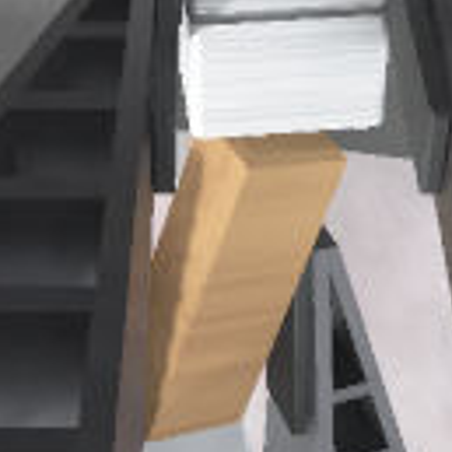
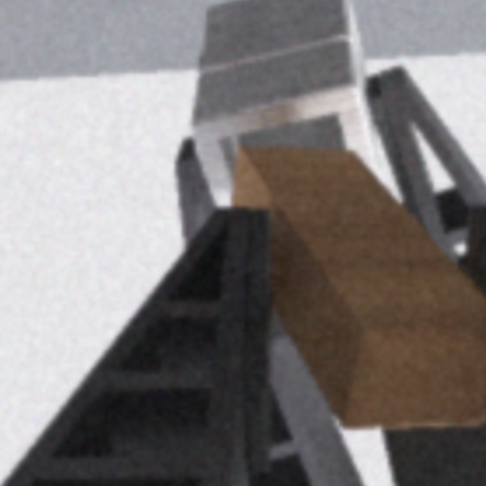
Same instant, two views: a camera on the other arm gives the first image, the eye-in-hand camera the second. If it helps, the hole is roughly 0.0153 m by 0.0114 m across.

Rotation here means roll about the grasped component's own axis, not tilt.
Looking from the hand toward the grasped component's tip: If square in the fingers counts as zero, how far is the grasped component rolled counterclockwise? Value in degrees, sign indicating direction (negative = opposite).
-10
